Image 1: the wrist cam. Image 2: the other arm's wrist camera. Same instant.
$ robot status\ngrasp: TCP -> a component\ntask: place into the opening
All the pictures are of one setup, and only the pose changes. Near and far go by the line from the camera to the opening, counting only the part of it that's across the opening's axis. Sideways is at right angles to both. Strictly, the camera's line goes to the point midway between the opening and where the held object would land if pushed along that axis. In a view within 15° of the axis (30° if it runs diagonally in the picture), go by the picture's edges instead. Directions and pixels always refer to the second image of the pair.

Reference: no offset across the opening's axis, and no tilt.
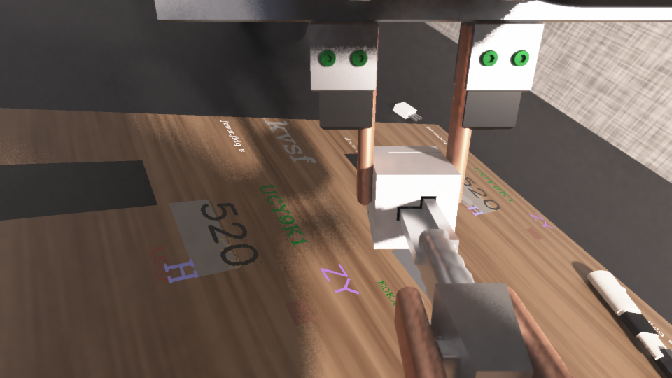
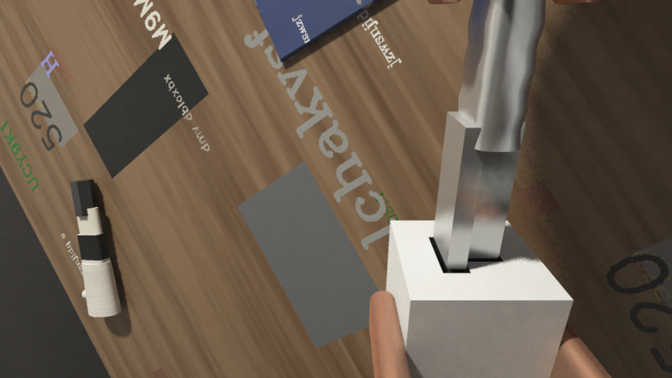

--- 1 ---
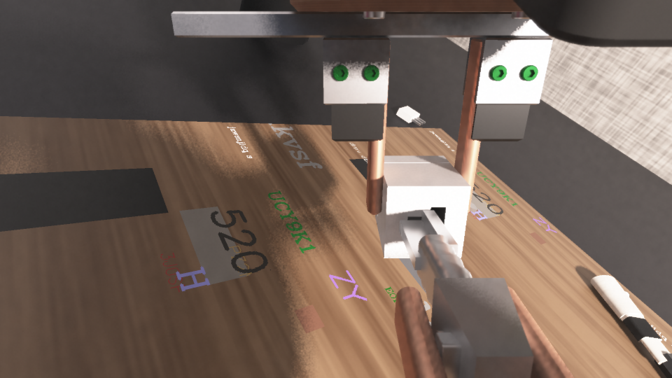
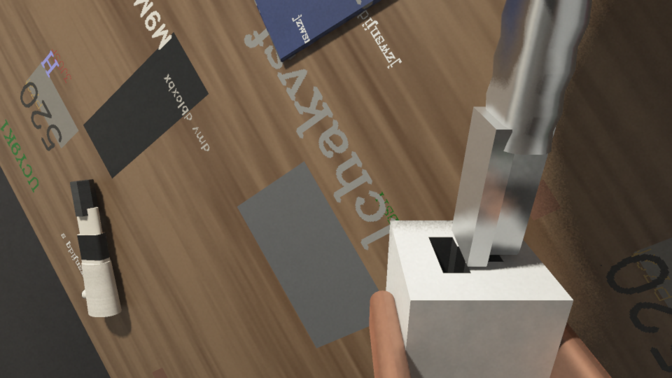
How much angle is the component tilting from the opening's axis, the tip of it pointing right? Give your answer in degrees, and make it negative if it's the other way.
-2.3
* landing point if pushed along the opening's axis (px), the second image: [485, 254]
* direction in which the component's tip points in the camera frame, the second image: [0.00, 0.88, 0.48]

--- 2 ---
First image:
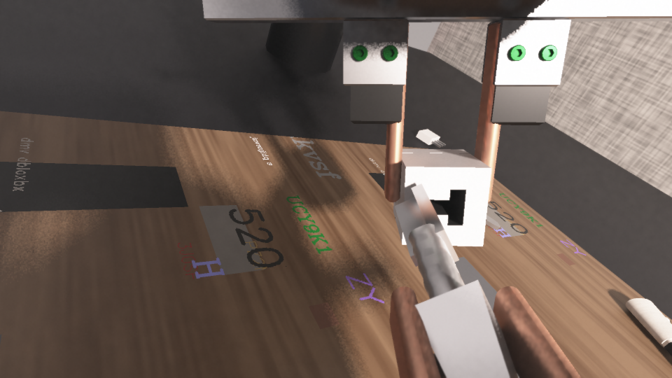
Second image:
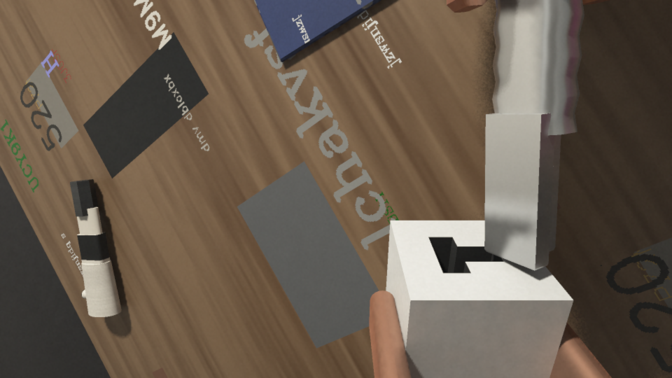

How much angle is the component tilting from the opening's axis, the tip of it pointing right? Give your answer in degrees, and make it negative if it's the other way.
8.6
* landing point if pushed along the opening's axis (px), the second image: [526, 258]
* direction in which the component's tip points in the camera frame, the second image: [0.07, 0.97, 0.21]
